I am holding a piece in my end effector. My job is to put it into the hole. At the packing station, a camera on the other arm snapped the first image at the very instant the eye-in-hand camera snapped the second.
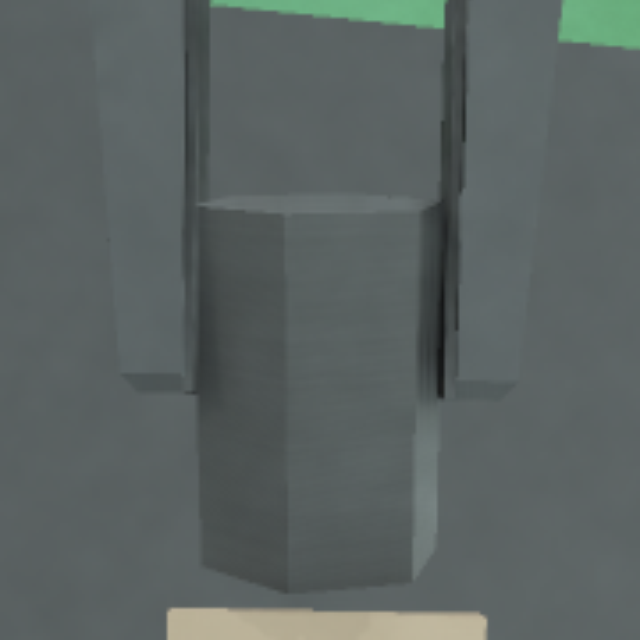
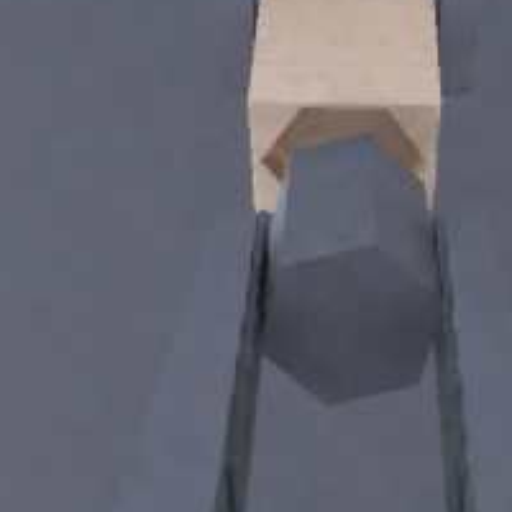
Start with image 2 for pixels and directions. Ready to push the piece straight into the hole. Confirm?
Not yet. Tilt the piece's rear end 21 degrees to the far side, pivoting on its leading end. Roll it 16 degrees clockwise, as seen from its rear end. Shift the piece 0.7 mm left and 2.9 mm to the near side. Then slide it straight in.
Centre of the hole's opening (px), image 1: [327, 614]
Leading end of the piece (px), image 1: [321, 556]
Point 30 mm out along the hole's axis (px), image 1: [333, 316]
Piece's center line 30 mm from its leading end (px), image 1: [320, 257]
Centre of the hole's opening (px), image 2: [344, 161]
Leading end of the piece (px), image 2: [347, 202]
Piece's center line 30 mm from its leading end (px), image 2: [350, 305]
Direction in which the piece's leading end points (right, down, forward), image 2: [-0.02, -0.35, 0.94]
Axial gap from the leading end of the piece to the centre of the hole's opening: 6.0 mm
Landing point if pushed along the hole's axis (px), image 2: [348, 174]
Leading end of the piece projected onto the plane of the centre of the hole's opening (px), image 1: [319, 615]
